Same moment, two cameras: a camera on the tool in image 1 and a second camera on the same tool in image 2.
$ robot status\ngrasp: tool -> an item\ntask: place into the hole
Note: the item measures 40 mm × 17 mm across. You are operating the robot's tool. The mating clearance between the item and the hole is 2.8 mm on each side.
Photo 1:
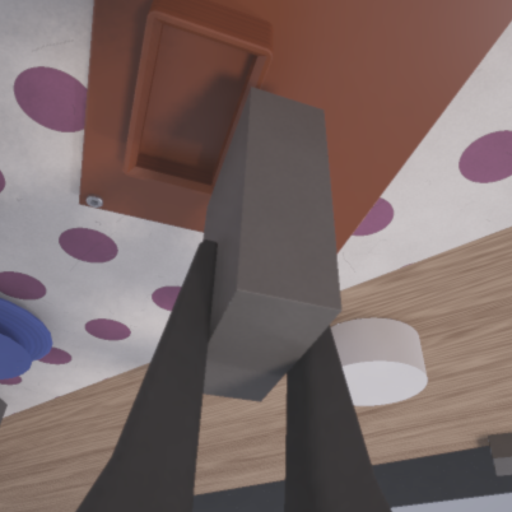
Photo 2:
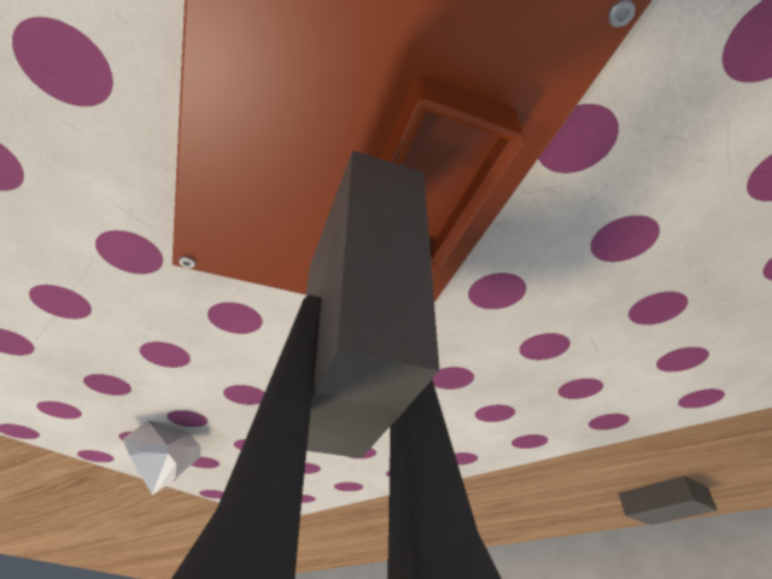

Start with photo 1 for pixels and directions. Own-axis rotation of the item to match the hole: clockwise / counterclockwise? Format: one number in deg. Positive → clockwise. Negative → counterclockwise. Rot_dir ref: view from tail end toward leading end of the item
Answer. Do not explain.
0
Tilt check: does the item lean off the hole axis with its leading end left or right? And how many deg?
0°
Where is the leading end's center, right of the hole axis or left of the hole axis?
right
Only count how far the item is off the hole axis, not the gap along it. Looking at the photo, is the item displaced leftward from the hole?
No
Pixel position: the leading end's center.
(259, 162)
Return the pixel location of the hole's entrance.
(189, 121)
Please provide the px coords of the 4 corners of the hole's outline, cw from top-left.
(160, 27), (257, 59), (210, 189), (134, 170)
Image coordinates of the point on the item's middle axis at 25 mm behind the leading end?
(256, 240)
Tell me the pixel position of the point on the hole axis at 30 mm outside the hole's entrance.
(172, 204)
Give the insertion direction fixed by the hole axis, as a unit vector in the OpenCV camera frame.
[0.00, -0.77, 0.64]
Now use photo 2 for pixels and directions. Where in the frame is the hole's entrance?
(430, 199)
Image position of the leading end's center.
(361, 223)
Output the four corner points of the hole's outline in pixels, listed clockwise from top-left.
(427, 115), (510, 144), (433, 262), (365, 244)
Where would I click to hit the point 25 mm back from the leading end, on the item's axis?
(357, 300)
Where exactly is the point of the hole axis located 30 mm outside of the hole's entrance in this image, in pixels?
(438, 281)
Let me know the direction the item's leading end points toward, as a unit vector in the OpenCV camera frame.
[0.00, -0.77, 0.64]
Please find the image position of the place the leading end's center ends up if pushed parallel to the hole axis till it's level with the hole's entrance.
(362, 191)
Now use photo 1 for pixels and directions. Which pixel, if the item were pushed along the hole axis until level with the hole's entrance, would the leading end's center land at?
(261, 129)
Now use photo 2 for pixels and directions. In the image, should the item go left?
No
